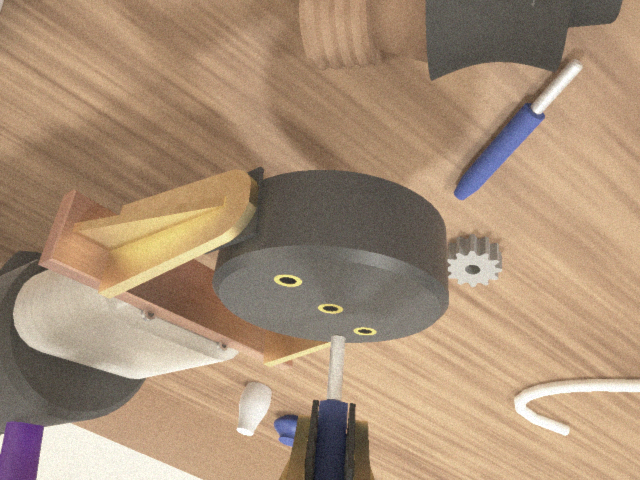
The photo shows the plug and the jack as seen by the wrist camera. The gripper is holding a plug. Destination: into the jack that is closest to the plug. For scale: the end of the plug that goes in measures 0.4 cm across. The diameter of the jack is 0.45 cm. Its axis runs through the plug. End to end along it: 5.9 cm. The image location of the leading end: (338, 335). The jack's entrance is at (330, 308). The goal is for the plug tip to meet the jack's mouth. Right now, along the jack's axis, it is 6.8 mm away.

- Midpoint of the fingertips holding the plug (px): (332, 429)
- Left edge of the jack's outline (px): (322, 307)
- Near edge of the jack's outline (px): (330, 305)
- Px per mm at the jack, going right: 3.5
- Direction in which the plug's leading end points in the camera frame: [0.08, -0.89, 0.45]
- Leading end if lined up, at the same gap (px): (328, 331)
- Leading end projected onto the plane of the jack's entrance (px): (340, 312)

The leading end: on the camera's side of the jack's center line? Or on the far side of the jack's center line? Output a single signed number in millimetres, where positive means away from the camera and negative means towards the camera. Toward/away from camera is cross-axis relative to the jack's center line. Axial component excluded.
2.5

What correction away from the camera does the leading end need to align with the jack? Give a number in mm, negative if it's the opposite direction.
-2.5

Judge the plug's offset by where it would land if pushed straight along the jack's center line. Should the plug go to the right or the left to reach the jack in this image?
The left

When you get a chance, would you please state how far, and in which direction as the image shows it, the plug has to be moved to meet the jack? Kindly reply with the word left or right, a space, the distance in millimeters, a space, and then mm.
left 2.8 mm
